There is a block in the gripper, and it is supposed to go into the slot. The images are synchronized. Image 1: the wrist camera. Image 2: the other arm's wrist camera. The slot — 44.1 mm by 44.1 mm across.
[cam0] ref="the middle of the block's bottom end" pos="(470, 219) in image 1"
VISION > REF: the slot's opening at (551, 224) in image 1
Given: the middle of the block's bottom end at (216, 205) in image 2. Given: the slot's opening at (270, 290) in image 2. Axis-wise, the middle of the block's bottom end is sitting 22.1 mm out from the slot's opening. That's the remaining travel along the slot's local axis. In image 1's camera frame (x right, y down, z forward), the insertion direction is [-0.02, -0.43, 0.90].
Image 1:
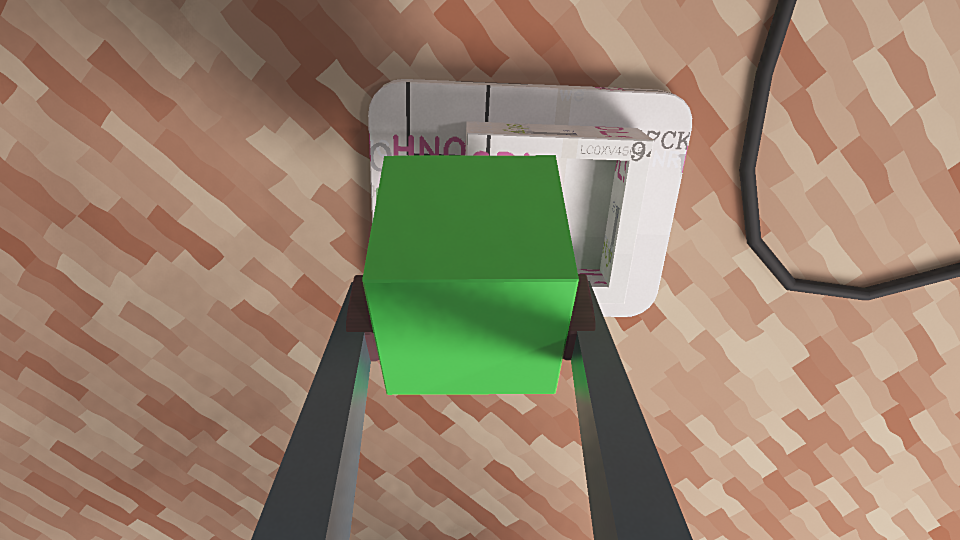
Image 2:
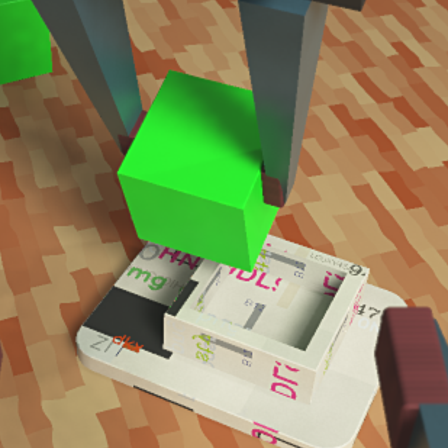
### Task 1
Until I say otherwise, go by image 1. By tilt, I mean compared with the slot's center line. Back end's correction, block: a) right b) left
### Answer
a
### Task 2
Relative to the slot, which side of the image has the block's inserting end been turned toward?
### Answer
Right
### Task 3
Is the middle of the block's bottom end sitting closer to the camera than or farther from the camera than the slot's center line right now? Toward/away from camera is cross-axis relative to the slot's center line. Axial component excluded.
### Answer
Closer
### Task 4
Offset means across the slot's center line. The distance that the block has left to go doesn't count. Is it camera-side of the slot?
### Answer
Yes.
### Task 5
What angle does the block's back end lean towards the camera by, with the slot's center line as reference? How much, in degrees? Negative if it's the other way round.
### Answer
-20.2
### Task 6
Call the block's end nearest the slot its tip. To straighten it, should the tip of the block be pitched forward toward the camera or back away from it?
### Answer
The tip should be pitched back away from the camera.
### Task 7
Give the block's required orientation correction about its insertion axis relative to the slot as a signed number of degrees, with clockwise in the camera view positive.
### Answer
2.7°
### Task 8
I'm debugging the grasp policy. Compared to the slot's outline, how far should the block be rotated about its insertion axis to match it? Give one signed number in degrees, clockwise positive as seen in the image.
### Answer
2.7°
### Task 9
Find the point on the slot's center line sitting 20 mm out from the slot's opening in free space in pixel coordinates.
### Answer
(561, 249)
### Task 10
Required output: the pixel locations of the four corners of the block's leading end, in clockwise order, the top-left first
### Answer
(386, 156), (553, 155), (539, 270), (401, 271)
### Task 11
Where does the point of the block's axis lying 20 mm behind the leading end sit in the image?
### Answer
(470, 270)
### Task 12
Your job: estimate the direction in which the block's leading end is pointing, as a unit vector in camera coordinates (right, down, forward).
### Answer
[-0.01, -0.72, 0.69]
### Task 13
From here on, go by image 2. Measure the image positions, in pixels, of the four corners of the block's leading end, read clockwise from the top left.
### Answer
(185, 144), (292, 174), (250, 272), (140, 237)
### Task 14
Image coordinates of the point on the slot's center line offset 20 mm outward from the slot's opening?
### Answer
(275, 249)
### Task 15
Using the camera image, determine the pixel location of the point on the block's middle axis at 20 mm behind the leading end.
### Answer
(211, 175)
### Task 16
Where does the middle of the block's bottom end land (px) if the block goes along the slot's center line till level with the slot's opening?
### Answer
(213, 251)
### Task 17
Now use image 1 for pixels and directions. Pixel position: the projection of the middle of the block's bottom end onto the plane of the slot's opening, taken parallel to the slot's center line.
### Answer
(469, 194)
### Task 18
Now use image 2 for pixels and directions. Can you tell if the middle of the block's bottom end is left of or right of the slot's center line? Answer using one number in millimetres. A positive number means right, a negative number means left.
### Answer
-22.4
